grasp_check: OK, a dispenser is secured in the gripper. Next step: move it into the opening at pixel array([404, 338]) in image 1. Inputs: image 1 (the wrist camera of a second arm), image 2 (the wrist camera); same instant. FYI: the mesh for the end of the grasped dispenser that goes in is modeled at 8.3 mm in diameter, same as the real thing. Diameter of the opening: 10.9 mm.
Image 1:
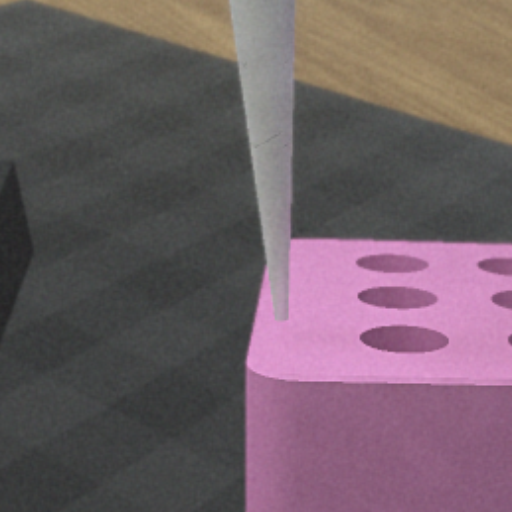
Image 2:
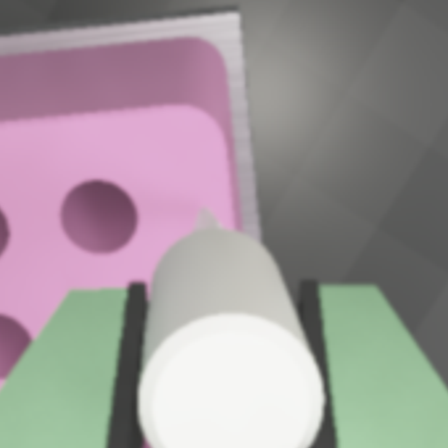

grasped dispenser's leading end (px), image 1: [281, 318]
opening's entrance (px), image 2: [99, 217]
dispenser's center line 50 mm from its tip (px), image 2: [216, 298]

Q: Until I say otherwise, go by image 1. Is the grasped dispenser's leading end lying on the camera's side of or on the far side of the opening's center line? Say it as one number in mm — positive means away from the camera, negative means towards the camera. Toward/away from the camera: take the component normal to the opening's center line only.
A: 0
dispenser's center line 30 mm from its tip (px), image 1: [266, 73]

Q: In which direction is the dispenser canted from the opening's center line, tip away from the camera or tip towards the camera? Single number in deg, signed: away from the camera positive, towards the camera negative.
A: +9

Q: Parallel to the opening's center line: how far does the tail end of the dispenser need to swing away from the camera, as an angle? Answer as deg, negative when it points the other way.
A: +9
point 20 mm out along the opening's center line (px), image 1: [411, 176]
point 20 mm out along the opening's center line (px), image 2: [82, 270]
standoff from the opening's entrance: 2 mm
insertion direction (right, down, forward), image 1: [-0.04, 0.95, 0.30]
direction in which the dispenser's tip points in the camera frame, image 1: [0.01, 0.89, 0.45]

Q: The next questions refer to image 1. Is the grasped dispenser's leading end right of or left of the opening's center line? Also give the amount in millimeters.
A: left, 15 mm
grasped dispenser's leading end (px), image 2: [205, 212]
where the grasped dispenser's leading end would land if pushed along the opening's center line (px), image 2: [205, 207]
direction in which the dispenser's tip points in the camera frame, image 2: [-0.05, -0.35, 0.94]

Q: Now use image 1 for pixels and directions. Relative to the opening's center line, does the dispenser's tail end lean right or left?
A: left
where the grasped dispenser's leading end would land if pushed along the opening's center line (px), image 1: [281, 335]

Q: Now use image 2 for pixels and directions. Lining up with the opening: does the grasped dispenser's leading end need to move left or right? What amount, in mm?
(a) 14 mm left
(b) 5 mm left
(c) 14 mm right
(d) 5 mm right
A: a

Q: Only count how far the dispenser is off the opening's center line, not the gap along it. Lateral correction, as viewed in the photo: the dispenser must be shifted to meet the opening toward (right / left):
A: Left
